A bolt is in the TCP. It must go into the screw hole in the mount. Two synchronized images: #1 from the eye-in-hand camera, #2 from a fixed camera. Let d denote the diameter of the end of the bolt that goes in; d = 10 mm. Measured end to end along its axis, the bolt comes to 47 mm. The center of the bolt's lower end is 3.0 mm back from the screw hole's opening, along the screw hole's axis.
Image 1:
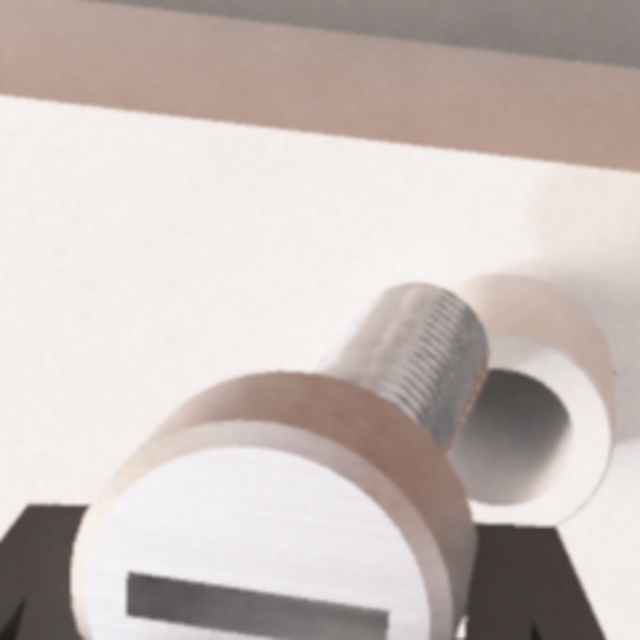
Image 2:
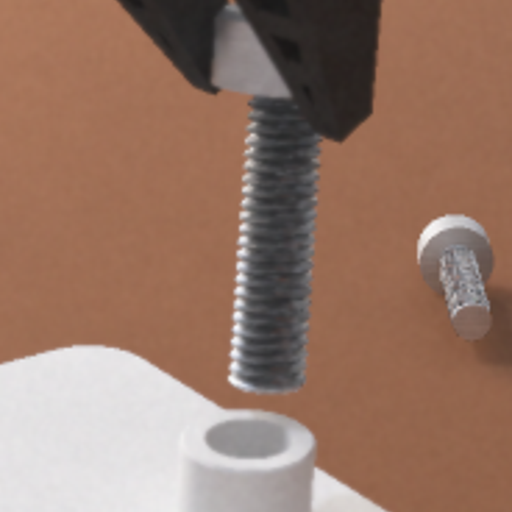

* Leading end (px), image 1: (420, 349)
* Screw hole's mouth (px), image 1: (499, 438)
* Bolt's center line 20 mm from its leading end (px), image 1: (364, 439)
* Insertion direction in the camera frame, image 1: [-0.02, -0.50, 0.86]
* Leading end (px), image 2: (267, 383)
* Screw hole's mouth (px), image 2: (248, 438)
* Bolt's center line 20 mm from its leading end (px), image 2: (277, 226)
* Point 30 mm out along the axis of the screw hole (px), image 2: (262, 204)
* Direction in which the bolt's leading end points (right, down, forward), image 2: [-0.07, 1.00, 0.03]
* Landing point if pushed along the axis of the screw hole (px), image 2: (265, 405)
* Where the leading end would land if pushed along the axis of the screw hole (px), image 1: (423, 333)

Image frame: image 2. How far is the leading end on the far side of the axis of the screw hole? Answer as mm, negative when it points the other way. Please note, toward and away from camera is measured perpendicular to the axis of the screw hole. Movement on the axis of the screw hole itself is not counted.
9.4

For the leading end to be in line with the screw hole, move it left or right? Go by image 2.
Left

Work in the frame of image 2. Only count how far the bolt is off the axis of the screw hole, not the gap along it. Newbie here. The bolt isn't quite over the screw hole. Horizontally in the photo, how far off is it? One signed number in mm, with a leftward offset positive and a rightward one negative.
-1.9 mm

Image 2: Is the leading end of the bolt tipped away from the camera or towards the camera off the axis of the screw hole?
Towards

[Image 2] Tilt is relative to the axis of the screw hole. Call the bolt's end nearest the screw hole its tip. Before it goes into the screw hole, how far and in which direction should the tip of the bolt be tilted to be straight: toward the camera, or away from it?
8° away from the camera
